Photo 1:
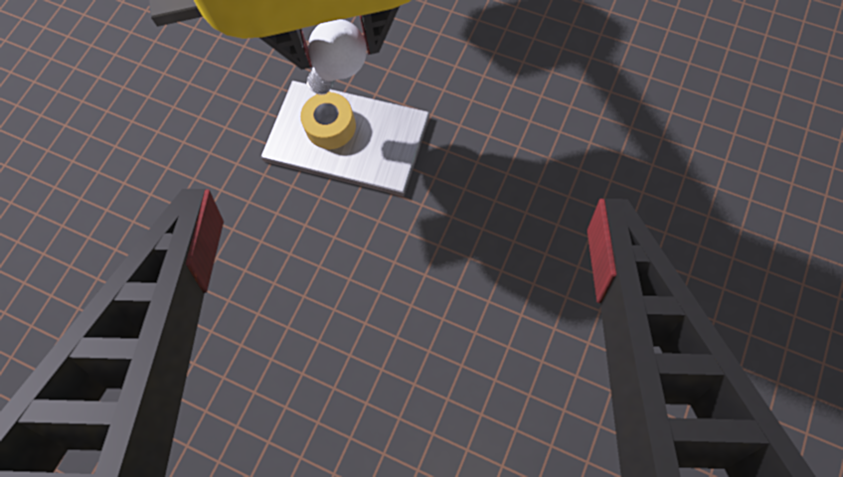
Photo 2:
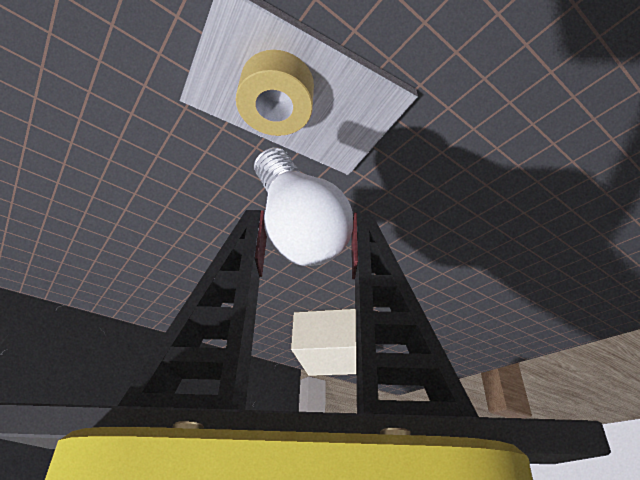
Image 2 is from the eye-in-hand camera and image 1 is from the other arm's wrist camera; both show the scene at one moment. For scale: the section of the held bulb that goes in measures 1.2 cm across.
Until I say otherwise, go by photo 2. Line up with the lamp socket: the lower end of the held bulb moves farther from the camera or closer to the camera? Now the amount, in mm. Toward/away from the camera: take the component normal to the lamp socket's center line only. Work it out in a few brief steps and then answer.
Photo 2: leading end at [270, 161], lamp socket at [274, 106]
Photo 1: leading end at [318, 85], lamp socket at [326, 113]
Let g be the gap along the axis, d the offset away from photo 2's camera, and s the offset to the right in photo 2
s ≈ 1.5 mm
In photo 2 it looks 16.8 mm out along the axis: 0.6 g + 0.8 d - 0.01 s = 16.8
In photo 1 it looks 13.7 mm out along the axis: 0.54 g - 0.8 d - 0.26 s = 13.7
Solving: g = 27.1 mm, d = 0.7 mm
So: Closer, 0.7 mm
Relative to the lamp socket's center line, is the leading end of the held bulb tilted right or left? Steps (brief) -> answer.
Leading end at [270, 161]
30 mm back along its center line: [313, 229]
If it were straight, that would be at [259, 237]
The difference has a component of 52.4 px right
At about 3.59 px/mm, that's 52.4 / 3.59 = 14.6 mm
Its back end leans asin(14.6 / 30) = 29° that way, so its leading end points left
So: Left
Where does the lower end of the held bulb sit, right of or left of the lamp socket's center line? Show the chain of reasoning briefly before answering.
Leading end at [270, 161], lamp socket at [274, 106]
Gap along the axis ≈ 27.1 mm
Pushed straight in, it lands at [278, 108]
Its miss has a component of 4.1 px right
Scale that way ≈ 2.84 px/mm
Offset = 4.1 / 2.84 = 1.4 mm
So: Right
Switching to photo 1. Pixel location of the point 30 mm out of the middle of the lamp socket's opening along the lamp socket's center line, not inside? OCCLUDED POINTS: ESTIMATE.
[314, 80]
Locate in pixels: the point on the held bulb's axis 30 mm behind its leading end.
[340, 45]
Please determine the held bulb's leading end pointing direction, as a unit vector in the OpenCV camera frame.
[-0.45, 0.39, 0.81]
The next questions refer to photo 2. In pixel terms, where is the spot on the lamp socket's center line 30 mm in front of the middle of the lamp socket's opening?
[265, 165]
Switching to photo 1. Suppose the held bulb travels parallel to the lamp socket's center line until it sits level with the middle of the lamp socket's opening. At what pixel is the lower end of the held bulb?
[328, 115]
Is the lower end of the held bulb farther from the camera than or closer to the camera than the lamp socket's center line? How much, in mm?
Closer, 1.2 mm
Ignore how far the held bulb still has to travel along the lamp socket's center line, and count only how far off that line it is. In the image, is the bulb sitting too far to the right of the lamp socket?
Yes
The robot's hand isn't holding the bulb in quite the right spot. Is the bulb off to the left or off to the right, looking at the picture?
It's off to the right.
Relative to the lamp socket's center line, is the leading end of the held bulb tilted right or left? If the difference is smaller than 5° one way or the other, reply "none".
Left
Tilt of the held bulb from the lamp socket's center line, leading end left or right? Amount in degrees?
Left, 29°
